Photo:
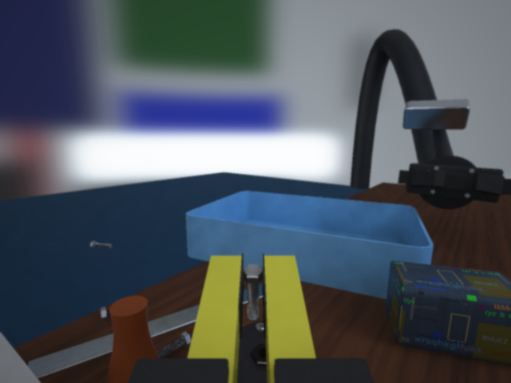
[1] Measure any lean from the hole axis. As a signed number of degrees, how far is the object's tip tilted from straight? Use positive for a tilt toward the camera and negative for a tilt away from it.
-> -14°
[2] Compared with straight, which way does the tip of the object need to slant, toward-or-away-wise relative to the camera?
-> Toward the camera
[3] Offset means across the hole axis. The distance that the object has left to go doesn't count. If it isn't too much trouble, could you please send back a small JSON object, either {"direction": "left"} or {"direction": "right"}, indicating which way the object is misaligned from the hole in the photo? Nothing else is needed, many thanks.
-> {"direction": "left"}
